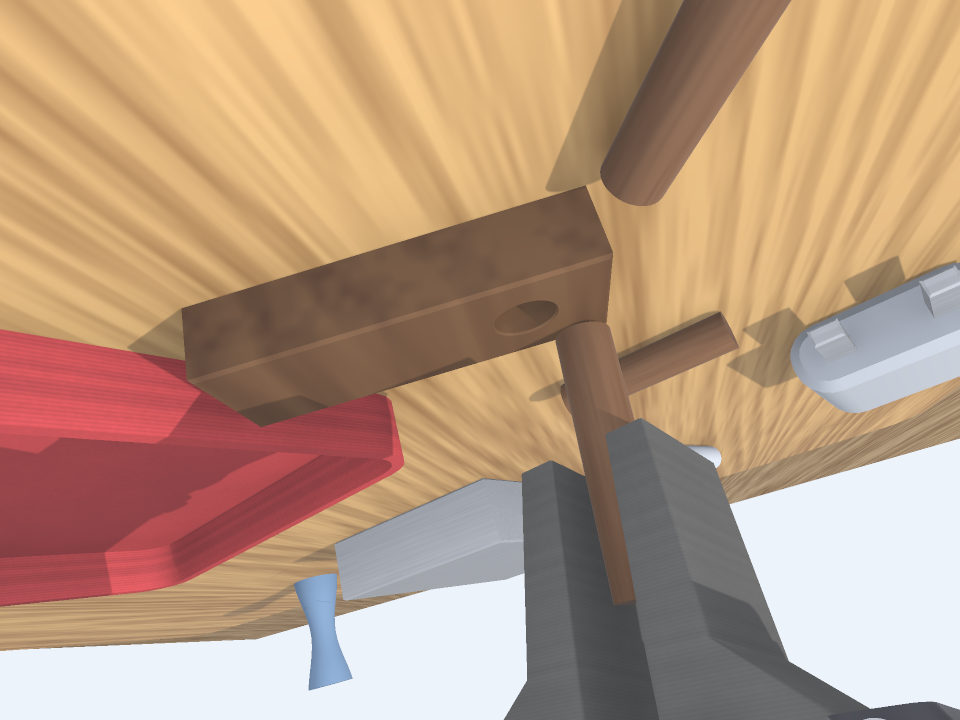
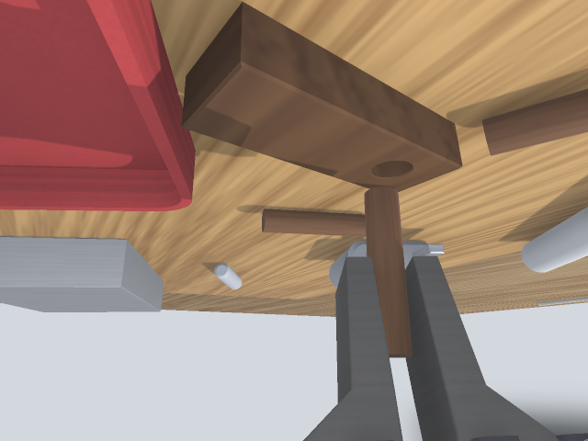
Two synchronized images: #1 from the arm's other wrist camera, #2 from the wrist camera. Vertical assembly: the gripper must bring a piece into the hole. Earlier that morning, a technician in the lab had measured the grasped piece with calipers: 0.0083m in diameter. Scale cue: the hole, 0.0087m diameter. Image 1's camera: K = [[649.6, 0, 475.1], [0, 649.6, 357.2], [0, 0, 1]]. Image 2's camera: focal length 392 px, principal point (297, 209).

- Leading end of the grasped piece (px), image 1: (582, 335)
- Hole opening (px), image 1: (525, 318)
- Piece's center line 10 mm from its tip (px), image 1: (597, 396)
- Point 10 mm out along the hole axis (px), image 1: (547, 384)
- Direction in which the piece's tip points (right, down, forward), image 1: [-0.14, -0.89, 0.44]
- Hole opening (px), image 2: (391, 170)
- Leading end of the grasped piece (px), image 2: (381, 194)
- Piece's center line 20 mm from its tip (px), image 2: (386, 273)
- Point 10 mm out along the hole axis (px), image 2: (396, 213)
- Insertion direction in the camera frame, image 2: [-0.02, -0.94, 0.34]
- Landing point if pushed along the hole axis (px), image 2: (380, 192)
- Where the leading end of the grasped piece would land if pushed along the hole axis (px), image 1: (581, 332)

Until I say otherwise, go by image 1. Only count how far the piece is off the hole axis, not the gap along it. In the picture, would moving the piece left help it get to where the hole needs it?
Yes

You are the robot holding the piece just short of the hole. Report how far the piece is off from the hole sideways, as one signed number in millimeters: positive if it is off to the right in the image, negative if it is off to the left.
+6.8 mm

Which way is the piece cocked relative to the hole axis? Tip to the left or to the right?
Right

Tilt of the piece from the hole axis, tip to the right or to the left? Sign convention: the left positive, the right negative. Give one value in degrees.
-6

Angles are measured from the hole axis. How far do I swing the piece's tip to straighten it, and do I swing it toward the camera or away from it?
3°, toward the camera

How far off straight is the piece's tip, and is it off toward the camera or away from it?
3°, away from the camera

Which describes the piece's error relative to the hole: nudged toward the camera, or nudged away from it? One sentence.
It's nudged away from the camera.
